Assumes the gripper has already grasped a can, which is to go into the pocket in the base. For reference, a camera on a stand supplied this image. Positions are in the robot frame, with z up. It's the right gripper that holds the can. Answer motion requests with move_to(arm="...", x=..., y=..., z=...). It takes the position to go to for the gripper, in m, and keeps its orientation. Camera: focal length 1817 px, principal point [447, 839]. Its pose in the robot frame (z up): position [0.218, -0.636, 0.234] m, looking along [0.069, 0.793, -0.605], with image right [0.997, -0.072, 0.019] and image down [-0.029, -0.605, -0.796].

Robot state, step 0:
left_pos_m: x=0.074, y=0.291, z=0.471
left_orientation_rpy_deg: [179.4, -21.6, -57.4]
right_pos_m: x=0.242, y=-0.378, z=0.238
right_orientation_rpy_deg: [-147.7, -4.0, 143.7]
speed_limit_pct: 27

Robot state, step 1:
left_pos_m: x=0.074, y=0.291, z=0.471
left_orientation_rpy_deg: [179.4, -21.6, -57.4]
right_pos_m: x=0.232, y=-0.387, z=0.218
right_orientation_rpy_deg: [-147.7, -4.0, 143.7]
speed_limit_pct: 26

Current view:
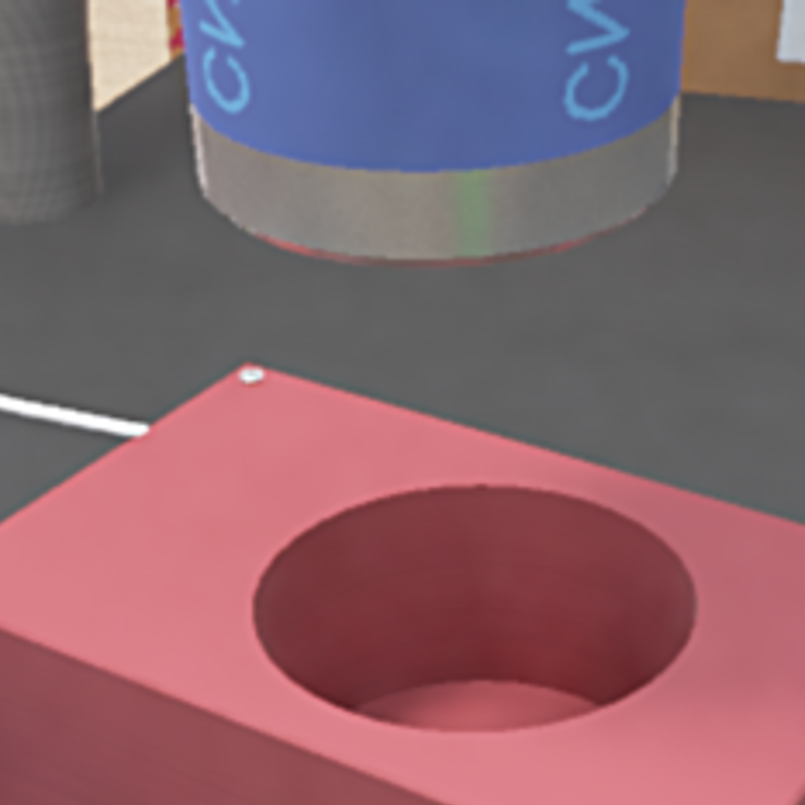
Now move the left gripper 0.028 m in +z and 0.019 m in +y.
move_to(arm="left", x=0.074, y=0.310, z=0.499)
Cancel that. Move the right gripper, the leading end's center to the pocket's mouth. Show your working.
Now at x=0.232, y=-0.387, z=0.218
Move by x=0.007, y=0.000, z=-0.067
x: 0.232 + 0.007 = 0.239
y: -0.387 + 0.000 = -0.387
z: 0.218 - 0.067 = 0.151
Answer: move_to(arm="right", x=0.239, y=-0.387, z=0.151)
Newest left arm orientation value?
[179.4, -21.6, -57.4]
